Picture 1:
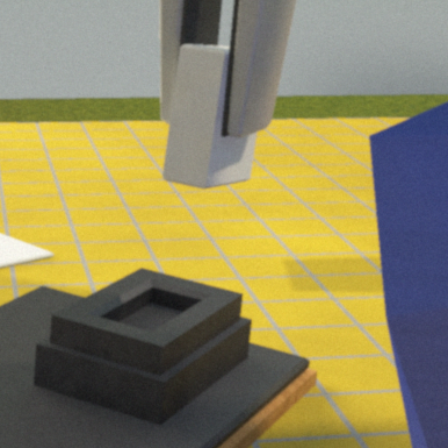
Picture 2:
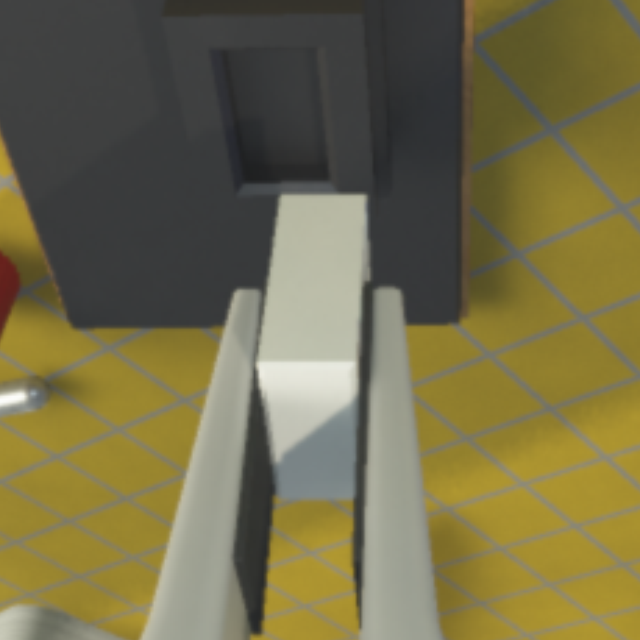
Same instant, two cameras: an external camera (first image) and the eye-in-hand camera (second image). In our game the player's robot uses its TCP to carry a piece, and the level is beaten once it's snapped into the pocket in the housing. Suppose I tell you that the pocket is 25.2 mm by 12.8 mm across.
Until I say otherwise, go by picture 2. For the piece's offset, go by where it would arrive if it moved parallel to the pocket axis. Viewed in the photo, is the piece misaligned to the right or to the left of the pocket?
Right
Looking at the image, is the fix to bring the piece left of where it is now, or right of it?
The fix is to bring it left.
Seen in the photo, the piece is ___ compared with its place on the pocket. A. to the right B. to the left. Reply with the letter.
A
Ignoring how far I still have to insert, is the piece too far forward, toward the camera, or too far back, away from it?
It's too far forward.
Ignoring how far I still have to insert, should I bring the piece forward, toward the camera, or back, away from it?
I should bring it back.
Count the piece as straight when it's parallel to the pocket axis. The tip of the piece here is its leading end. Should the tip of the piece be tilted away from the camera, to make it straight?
No
